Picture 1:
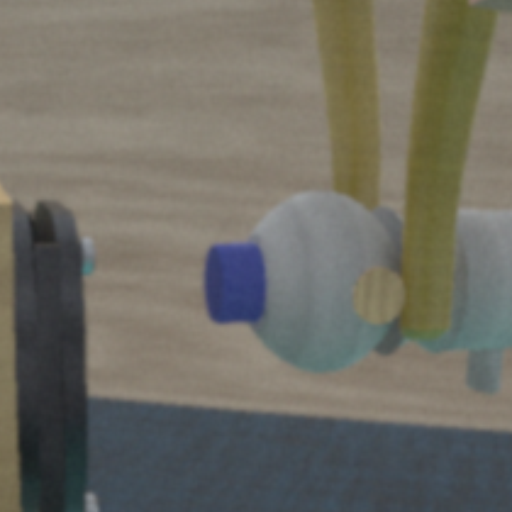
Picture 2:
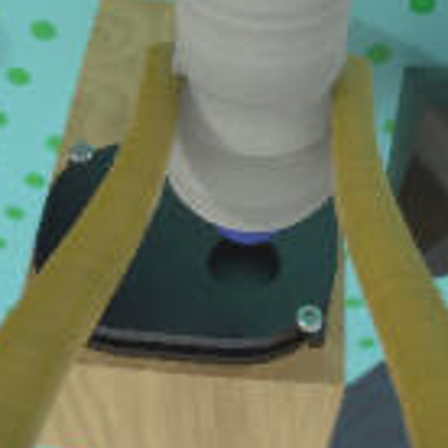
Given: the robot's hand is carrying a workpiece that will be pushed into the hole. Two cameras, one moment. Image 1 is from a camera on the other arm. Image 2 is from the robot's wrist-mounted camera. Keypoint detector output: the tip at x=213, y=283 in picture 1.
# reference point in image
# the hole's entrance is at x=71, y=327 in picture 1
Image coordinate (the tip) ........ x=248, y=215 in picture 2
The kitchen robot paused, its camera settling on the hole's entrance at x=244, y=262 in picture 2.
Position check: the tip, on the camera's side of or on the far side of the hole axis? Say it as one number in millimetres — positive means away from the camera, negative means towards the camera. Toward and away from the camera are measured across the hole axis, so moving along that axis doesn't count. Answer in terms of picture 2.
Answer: -6.4

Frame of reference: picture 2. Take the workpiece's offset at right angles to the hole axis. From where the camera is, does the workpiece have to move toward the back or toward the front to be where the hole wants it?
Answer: back

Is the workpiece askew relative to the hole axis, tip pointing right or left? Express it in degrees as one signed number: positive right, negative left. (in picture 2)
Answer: 0.0

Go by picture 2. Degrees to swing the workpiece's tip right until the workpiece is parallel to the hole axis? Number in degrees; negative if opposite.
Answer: 0.0
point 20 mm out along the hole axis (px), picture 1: x=196, y=323
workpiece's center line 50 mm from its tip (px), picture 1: x=488, y=279
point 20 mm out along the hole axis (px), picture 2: x=249, y=197
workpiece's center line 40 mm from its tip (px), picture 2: x=260, y=42
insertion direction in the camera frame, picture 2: [0.00, 0.74, 0.67]
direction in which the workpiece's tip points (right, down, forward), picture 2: [0.00, 0.74, 0.67]
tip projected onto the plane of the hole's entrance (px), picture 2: x=242, y=288
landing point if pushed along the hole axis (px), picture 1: x=71, y=286
